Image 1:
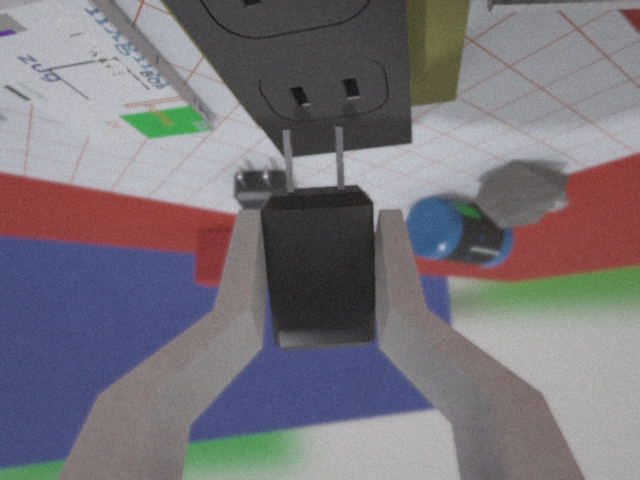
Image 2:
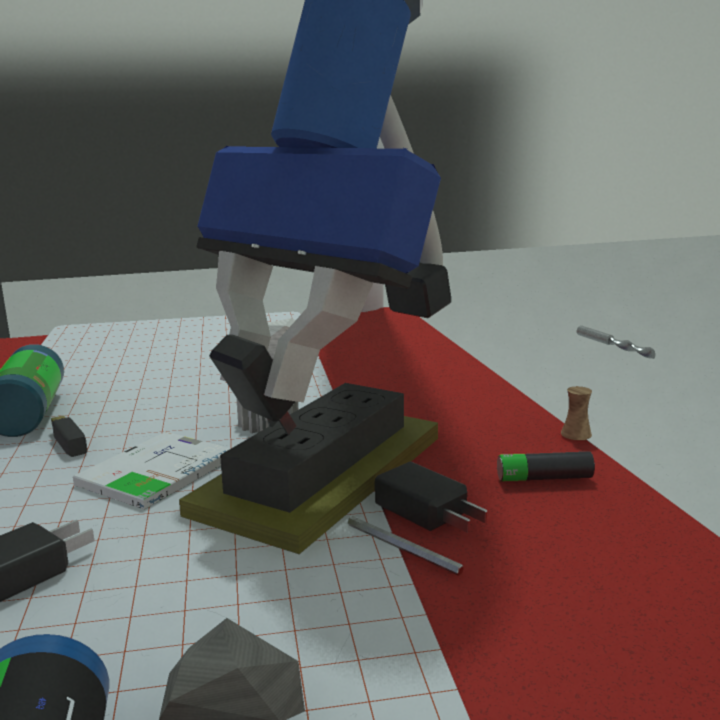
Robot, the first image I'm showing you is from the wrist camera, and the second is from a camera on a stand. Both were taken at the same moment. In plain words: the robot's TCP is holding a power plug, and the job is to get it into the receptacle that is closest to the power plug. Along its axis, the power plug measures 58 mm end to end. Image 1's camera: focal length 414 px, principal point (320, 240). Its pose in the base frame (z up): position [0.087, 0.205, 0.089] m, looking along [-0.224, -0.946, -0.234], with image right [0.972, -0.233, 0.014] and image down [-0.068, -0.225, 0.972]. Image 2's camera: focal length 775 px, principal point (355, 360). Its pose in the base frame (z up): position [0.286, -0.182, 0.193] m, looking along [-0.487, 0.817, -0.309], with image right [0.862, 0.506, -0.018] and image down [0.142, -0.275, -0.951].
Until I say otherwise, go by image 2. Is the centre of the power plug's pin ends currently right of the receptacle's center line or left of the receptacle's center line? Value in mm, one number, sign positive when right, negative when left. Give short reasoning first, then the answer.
Tip at (283, 426), receptacle at (293, 438)
Gap along the axis ≈ 6.7 mm
Pushed straight in, it lands at (284, 438)
Its miss has a component of 9.3 px left
Scale that way ≈ 1.94 px/mm
Offset = 9.3 / 1.94 = 4.8 mm
=> -4.8

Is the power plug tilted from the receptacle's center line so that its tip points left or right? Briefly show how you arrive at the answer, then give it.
Tip at (283, 426)
50 mm back along its center line: (241, 359)
If it were straight, that would be at (278, 333)
The difference has a component of 37.4 px left
At about 2.08 px/mm, that's 37.4 / 2.08 = 18.0 mm
Its tail end leans asin(18.0 / 50) = 21° that way, so its tip points right
=> Right

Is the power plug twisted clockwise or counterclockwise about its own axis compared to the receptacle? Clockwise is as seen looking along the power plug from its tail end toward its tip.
Clockwise

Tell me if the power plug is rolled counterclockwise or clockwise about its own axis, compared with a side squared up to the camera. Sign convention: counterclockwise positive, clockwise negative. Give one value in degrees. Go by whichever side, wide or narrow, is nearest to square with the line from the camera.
24

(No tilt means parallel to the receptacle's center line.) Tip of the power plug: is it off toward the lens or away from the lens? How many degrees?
Away from the lens, 23°
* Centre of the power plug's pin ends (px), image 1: (312, 126)
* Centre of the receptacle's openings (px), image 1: (325, 93)
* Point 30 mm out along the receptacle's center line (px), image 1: (327, 213)
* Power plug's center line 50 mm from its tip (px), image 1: (323, 311)
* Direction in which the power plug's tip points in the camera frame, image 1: [-0.06, -0.95, -0.29]
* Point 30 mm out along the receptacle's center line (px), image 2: (291, 383)
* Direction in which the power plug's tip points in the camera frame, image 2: [0.34, 0.69, 0.64]
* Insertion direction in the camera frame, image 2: [0.02, 0.95, 0.31]
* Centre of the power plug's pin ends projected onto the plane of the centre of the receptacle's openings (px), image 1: (312, 101)

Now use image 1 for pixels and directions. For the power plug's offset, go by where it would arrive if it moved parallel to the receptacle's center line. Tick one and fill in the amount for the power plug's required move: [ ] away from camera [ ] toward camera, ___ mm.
Toward camera, 3.6 mm
